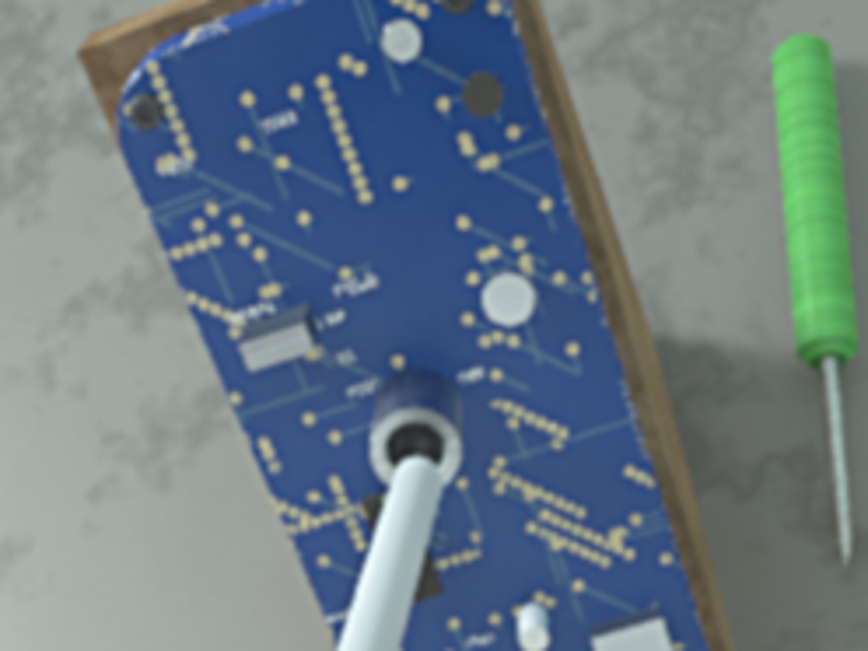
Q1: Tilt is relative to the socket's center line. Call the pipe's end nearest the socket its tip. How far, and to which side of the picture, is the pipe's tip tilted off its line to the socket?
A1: 5° to the right
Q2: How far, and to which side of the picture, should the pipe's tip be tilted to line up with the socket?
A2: 5° to the left
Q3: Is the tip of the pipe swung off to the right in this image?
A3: Yes.
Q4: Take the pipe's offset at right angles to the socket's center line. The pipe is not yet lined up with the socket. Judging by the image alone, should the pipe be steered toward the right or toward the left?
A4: Toward the left
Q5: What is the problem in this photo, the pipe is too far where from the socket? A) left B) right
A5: B
